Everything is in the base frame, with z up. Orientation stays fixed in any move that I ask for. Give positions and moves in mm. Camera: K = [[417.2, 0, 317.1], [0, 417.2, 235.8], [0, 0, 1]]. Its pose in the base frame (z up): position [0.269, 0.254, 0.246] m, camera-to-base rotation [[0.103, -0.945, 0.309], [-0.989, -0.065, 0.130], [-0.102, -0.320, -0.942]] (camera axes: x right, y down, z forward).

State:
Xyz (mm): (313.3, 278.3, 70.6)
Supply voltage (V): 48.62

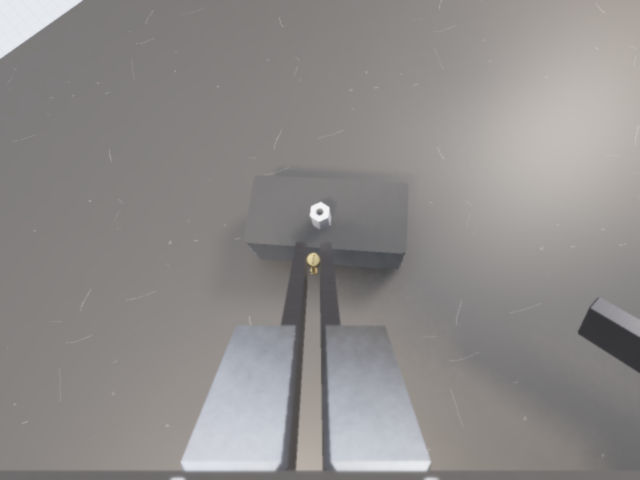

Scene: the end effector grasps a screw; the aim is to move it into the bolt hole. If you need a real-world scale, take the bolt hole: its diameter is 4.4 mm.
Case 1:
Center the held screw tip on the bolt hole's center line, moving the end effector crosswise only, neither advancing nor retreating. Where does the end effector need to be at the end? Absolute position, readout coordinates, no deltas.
(346.7, 279.6, 70.6)
